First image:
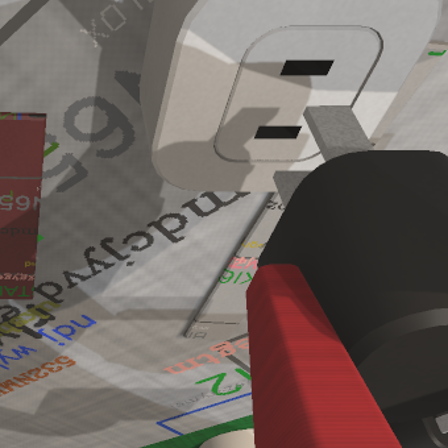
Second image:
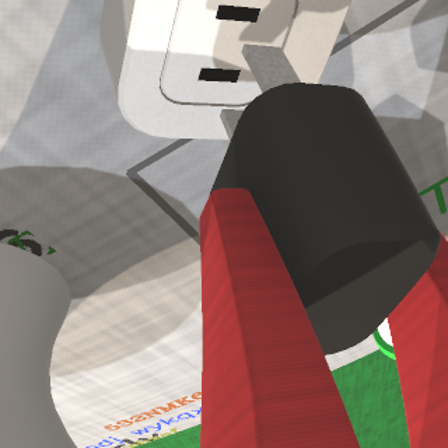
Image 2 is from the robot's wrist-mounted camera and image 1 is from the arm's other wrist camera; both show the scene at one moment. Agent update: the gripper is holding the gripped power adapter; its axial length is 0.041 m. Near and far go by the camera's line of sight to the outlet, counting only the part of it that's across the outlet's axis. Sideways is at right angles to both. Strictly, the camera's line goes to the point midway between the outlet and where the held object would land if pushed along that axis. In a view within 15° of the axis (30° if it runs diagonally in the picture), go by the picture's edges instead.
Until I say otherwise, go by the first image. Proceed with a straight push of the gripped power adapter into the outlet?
Yes. It's lined up and straight, so guide it straight in.
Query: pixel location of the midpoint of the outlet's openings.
(291, 102)
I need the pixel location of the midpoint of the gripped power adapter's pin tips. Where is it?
(307, 142)
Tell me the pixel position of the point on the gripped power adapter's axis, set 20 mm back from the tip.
(352, 239)
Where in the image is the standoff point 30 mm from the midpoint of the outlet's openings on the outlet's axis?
(353, 238)
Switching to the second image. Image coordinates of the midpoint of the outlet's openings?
(228, 45)
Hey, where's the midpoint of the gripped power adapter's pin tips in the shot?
(248, 81)
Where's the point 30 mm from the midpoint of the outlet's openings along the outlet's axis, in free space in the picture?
(292, 175)
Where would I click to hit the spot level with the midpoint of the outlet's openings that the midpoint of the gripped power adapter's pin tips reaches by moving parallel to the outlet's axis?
(229, 44)
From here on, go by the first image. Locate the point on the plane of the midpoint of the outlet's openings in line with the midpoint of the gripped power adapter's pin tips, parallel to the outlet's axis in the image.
(290, 103)
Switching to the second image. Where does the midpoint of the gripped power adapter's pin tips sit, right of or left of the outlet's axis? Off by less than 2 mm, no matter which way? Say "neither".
neither
